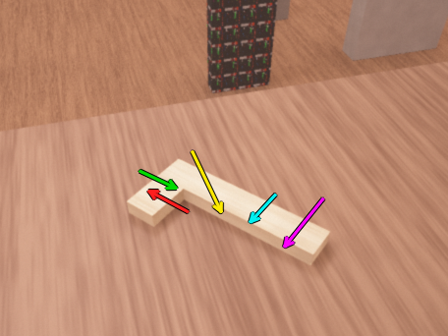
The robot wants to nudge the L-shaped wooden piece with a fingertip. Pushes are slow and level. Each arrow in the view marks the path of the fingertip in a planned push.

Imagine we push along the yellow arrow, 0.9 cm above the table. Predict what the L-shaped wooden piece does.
It slides, and turns counterclockwise by about 25° (seen from above).
